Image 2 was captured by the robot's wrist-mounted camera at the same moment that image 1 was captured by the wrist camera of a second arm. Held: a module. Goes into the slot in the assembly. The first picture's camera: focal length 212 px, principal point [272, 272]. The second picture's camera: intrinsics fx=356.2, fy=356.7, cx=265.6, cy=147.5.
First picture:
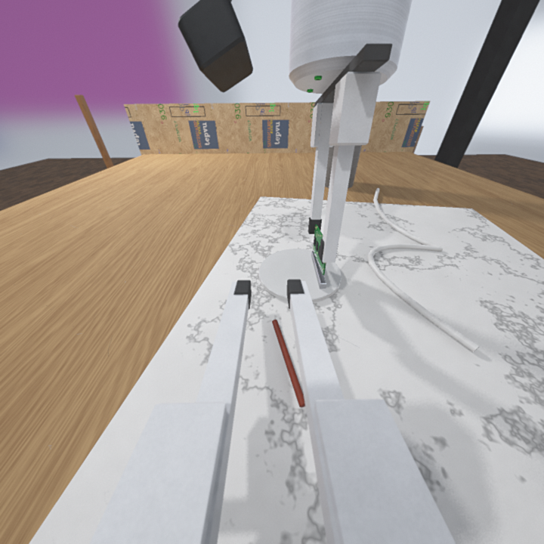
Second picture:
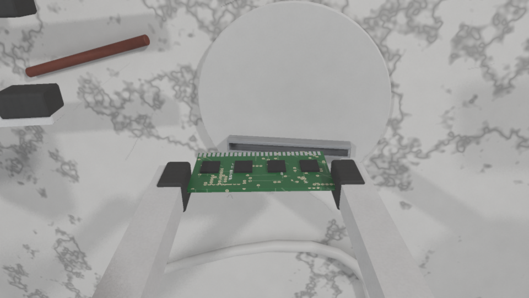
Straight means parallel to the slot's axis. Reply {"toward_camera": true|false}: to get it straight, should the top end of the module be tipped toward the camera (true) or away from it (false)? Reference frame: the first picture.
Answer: {"toward_camera": true}
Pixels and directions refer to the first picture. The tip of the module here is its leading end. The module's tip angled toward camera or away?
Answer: toward
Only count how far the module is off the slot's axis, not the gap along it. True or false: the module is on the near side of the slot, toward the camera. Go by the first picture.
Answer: True
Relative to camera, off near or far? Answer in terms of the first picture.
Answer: Near
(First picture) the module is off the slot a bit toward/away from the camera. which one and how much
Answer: toward, 11.9 mm
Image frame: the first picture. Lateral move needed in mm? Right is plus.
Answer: 1.2 mm
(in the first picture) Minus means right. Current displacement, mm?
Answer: 1.2 mm
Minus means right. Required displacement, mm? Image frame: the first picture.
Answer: -1.2 mm
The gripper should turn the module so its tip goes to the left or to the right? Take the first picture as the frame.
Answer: So the tip goes to the left.
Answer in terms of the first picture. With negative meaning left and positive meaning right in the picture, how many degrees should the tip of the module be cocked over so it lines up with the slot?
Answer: -2°
